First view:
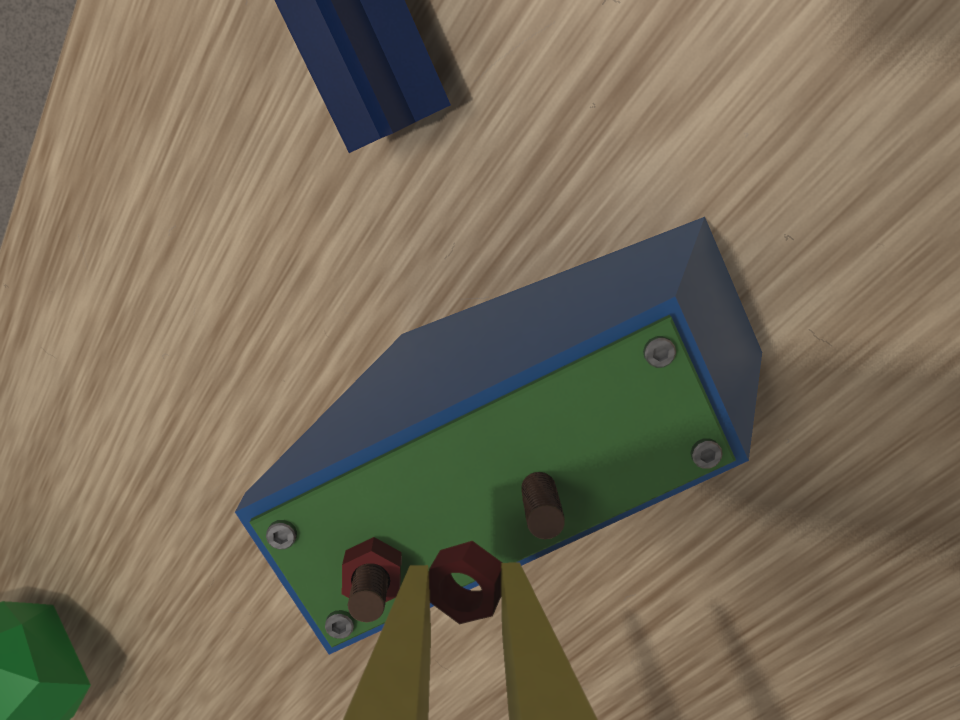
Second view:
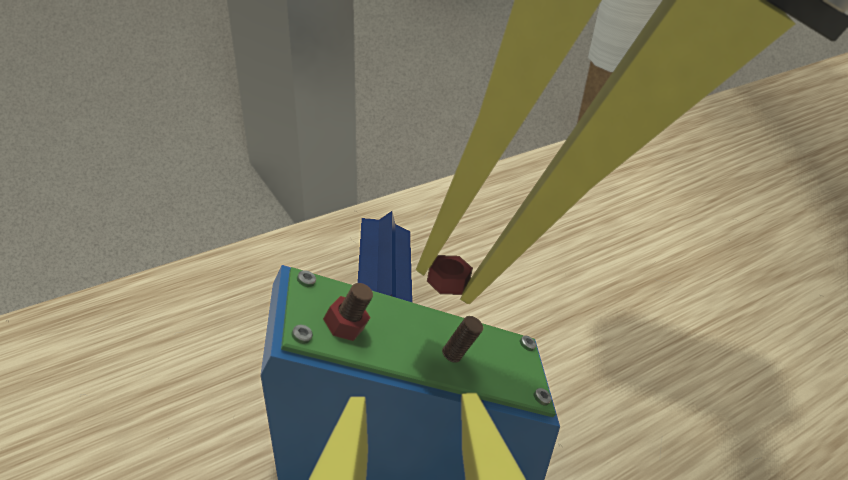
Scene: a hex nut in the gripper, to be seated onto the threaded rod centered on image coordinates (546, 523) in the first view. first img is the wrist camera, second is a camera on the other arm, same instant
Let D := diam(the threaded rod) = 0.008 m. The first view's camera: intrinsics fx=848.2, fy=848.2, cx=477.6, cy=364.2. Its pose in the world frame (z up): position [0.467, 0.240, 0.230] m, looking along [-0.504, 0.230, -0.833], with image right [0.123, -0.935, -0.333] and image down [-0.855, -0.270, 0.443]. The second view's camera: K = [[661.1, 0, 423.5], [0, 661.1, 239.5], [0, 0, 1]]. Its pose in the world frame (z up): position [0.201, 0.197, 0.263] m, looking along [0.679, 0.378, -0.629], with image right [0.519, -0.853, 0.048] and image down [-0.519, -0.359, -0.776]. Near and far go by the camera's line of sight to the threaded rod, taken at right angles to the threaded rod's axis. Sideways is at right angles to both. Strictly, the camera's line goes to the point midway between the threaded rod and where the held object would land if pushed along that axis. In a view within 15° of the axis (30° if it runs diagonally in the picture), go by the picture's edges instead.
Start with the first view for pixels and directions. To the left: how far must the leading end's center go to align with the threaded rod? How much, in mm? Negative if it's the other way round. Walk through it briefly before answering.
Leading end at (471, 571), threaded rod at (546, 523)
Gap along the axis ≈ 11.3 mm
Pushed straight on, it lands at (470, 543)
Its miss has a component of 77.9 px to the left
Scale that way ≈ 4.85 px/mm
Offset = 77.9 / 4.85 = 16.1 mm
=> -16.1

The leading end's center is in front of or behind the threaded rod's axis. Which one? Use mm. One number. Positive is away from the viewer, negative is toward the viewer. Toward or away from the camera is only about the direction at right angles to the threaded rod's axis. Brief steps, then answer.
The first view: leading end at (471, 571), threaded rod at (546, 523)
The second view: leading end at (448, 282), threaded rod at (474, 323)
Let g be the gap along the axis, d the offset away from the first view's camera, and s the offset to the right in the first view
s ≈ -16.1 mm
In the first view it looks 6.1 mm out along the axis: 0.47 g + 0.88 d + 0.08 s = 6.1
In the second view it looks 5.6 mm out along the axis: 0.81 g - 0.57 d + 0.14 s = 5.6
Solving: g = 11.3 mm, d = 2.3 mm
=> 2.3

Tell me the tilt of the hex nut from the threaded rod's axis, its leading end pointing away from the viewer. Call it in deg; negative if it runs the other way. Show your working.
Leading end at (471, 571)
10 mm back along its center line: (455, 603)
If it were straight, that would be at (472, 600)
The difference has a component of 2.3 px away from the viewer
At about 4.78 px/mm, that's 2.3 / 4.78 = 0.5 mm
Its back end leans asin(0.5 / 10) = 3° that way, so its leading end points toward the viewer
=> -3

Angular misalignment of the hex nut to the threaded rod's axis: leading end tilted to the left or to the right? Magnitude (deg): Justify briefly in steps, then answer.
Leading end at (471, 571)
10 mm back along its center line: (455, 603)
If it were straight, that would be at (472, 600)
The difference has a component of 17.5 px to the left
At about 5.46 px/mm, that's 17.5 / 5.46 = 3.2 mm
Its back end leans asin(3.2 / 10) = 19° that way, so its leading end points to the right
=> right, 19 degrees
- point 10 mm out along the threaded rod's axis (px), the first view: (551, 547)
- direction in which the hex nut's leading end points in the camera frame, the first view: [0.29, -0.36, 0.89]
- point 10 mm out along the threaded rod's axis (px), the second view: (488, 304)
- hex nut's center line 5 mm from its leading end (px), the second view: (450, 271)
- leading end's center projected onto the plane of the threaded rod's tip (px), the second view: (433, 305)
